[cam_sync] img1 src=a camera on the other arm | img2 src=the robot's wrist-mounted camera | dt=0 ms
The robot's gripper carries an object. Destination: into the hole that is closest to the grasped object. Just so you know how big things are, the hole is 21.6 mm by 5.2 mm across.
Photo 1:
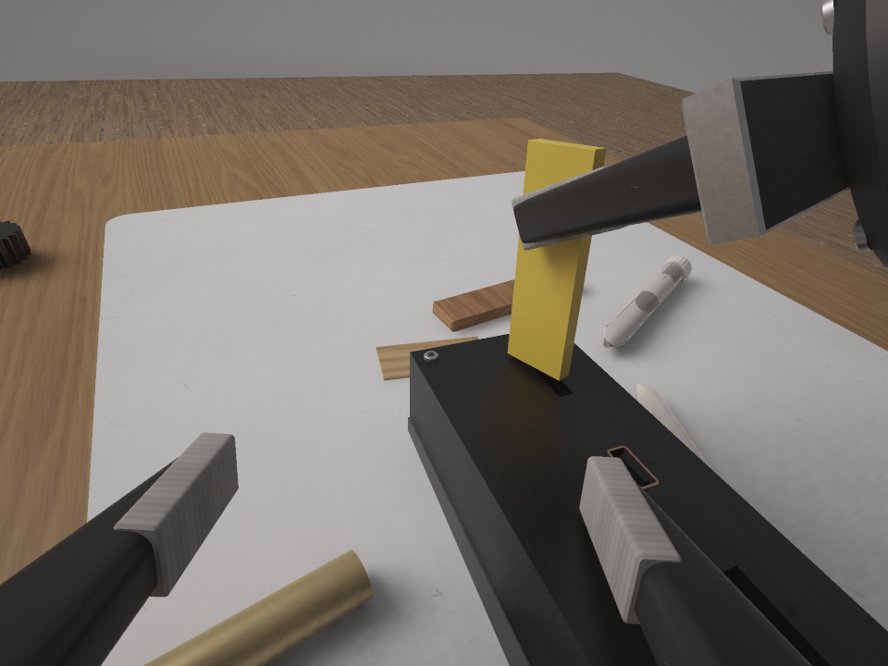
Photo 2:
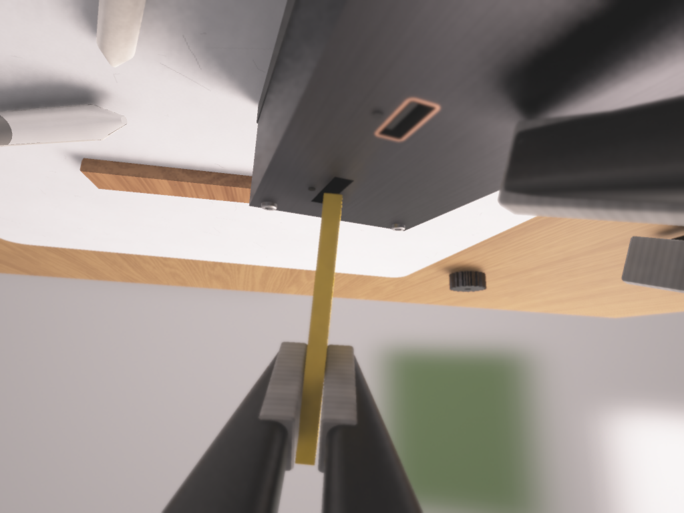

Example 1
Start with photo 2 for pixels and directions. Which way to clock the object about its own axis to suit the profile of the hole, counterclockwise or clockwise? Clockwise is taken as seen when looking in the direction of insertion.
Clockwise
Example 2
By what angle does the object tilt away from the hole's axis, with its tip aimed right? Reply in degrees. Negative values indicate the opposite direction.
+2
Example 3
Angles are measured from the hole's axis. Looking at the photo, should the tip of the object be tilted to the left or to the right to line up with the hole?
To the left.
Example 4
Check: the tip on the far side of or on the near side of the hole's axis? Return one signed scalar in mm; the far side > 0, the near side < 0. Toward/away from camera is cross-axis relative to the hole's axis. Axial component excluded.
+4.0
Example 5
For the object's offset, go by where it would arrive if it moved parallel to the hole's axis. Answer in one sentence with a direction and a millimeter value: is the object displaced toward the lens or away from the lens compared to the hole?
It is displaced 4.0 mm away from the lens.
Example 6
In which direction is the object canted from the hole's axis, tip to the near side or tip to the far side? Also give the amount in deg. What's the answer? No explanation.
4° to the near side
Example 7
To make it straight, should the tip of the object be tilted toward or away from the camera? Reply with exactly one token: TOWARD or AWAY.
AWAY
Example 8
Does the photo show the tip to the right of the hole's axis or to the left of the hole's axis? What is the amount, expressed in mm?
1.0 mm right
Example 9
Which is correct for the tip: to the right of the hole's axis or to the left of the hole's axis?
Right
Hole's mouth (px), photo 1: [547, 374]
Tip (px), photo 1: [536, 364]
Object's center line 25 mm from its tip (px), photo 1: [546, 292]
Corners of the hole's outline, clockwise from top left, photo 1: [523, 357], [537, 354], [573, 393], [559, 396]
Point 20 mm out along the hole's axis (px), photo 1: [557, 320]
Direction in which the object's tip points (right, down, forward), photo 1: [-0.02, 0.88, 0.47]
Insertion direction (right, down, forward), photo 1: [-0.04, 0.85, 0.53]
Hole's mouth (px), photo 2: [330, 191]
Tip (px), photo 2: [333, 203]
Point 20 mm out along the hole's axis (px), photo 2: [325, 263]
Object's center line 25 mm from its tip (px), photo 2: [324, 291]
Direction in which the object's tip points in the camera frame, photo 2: [0.10, -0.99, 0.12]
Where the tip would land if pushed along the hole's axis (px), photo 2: [333, 197]
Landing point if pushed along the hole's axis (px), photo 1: [536, 369]
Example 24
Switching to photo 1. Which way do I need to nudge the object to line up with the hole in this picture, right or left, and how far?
Right, 3.8 mm
